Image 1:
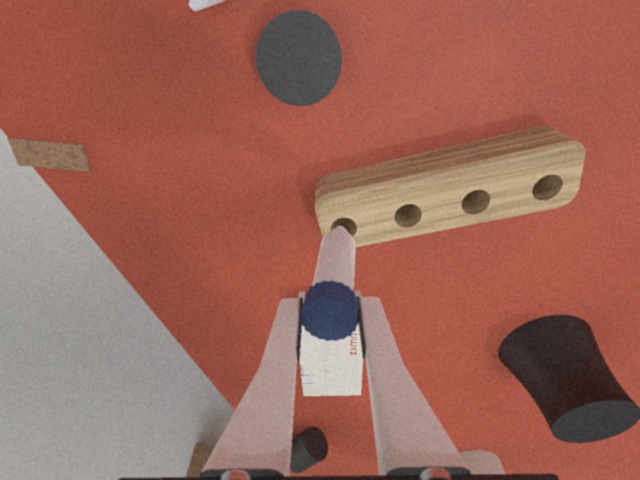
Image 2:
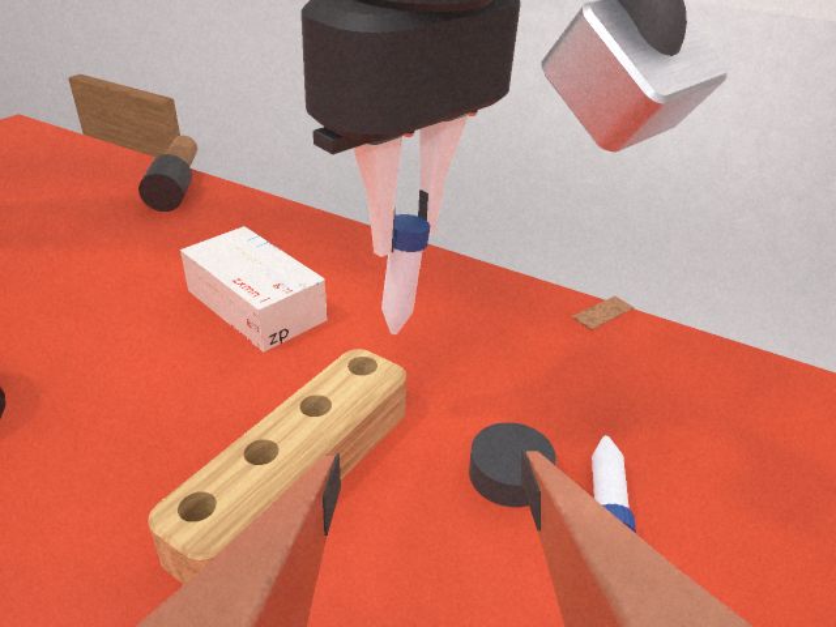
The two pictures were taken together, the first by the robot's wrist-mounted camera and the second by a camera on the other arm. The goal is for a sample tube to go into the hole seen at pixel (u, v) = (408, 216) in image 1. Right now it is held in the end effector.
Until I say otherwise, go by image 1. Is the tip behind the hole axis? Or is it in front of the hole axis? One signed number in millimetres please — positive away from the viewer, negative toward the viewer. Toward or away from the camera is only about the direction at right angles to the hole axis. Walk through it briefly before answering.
Image 1: tip at [340, 229], hole at [408, 216]
Image 2: tip at [394, 332], hole at [315, 405]
Let g be the gap along the axis, d the offset away from image 1's camera, and s the offset to the right in image 1
s ≈ -34.6 mm
In image 1 it looks -6.0 mm out along the axis: 0.55 g + 0.82 d + 0.13 s = -6.0
In image 2 it looks 39.8 mm across the axis (right is positive): -0.76 d - 0.65 s = 39.8
Solving: g = 31.2 mm, d = -22.8 mm
Answer: -22.8

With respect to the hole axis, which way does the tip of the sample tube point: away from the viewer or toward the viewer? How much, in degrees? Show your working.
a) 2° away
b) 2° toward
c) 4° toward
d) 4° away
Tip at [340, 229]
50 mm back along its center line: [330, 303]
If it were straight, that would be at [346, 308]
The difference has a component of 7.5 px toward the viewer
At about 2.15 px/mm, that's 7.5 / 2.15 = 3.5 mm
Its back end leans asin(3.5 / 50) = 4° that way, so its tip points away from the viewer
Answer: d

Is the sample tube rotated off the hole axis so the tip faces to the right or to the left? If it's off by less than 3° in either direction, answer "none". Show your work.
Tip at [340, 229]
50 mm back along its center line: [330, 303]
If it were straight, that would be at [346, 308]
The difference has a component of 13.5 px to the left
At about 2.89 px/mm, that's 13.5 / 2.89 = 4.7 mm
Its back end leans asin(4.7 / 50) = 5° that way, so its tip points to the right
Answer: right
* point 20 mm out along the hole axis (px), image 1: [416, 235]
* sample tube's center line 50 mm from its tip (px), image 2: [407, 239]
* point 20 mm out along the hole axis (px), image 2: [313, 374]
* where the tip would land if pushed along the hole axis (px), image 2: [393, 382]
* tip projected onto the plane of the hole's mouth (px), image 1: [337, 197]
